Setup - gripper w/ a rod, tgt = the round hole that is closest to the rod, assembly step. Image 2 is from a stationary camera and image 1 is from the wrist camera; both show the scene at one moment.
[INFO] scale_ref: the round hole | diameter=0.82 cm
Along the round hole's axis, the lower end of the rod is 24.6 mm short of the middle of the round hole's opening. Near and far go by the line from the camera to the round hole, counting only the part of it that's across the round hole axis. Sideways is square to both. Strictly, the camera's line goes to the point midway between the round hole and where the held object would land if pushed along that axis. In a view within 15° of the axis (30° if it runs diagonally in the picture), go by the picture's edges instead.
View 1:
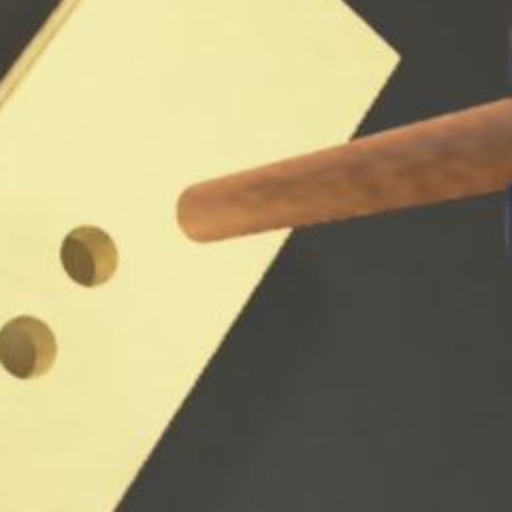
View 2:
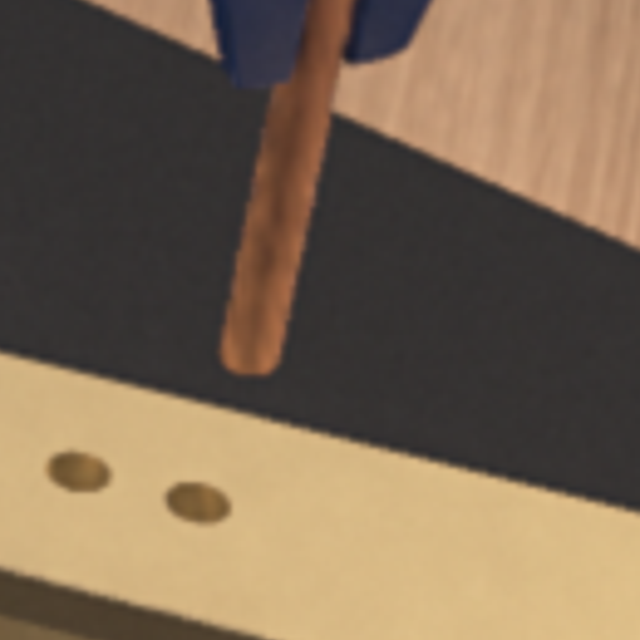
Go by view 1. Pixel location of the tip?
[201, 213]

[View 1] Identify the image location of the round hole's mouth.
[89, 256]

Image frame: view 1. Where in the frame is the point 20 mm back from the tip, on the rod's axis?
[319, 186]

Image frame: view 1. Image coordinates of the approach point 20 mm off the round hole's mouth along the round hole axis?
[159, 222]

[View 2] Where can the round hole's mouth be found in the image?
[197, 502]

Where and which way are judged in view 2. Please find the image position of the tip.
[249, 355]

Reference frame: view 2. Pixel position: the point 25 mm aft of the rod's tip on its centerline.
[282, 194]

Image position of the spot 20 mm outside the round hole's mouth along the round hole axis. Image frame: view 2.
[229, 372]

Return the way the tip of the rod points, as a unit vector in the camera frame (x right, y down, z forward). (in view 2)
[0.02, 0.68, 0.74]

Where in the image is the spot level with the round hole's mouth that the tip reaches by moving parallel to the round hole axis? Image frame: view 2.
[209, 517]

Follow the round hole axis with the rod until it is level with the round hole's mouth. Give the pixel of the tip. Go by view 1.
[109, 255]

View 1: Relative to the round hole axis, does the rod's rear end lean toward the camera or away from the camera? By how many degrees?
2.4 degrees away

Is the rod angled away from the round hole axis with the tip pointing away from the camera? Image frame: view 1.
No

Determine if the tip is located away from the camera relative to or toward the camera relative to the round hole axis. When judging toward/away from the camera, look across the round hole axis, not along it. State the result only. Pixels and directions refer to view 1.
Away

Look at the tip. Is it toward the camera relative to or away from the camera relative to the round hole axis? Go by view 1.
Away

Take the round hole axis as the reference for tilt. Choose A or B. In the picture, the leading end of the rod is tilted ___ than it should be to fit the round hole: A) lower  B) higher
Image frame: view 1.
B

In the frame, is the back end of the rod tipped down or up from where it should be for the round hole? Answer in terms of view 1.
down

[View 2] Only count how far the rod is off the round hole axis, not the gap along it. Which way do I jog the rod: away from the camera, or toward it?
away
